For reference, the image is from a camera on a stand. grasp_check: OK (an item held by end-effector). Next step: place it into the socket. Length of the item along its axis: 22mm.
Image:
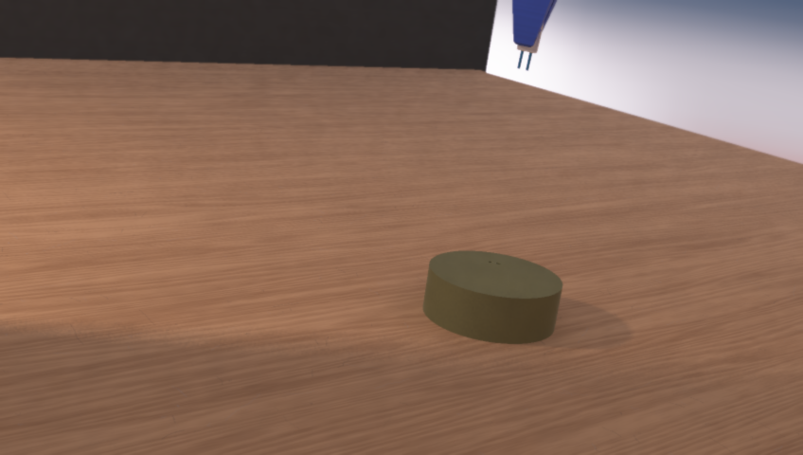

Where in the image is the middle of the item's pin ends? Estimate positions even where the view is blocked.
[522, 69]
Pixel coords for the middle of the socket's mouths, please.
[494, 262]
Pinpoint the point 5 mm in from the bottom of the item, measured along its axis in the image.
[525, 57]
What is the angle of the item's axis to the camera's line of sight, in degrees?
86 deg
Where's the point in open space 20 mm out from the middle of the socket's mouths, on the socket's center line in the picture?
[501, 218]
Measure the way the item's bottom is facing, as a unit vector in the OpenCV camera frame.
[-0.19, 0.95, 0.24]
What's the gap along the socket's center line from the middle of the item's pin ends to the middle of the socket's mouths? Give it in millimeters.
83 mm
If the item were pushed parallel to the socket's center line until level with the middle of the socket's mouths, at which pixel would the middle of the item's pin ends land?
[490, 262]
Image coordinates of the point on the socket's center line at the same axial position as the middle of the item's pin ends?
[526, 69]
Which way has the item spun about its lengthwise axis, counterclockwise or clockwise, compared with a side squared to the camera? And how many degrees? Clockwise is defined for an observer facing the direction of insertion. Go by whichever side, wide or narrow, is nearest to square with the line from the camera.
Hard to tell from this view: probably between 34 deg clockwise and 5 deg counterclockwise. A closer look or another angle would help.
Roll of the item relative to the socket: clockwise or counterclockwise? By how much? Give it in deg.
Unclear from this view: probably between 25 deg clockwise and 14 deg counterclockwise. I'd look again from closer, or from another side.
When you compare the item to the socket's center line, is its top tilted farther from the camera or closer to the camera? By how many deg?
farther, 3 deg
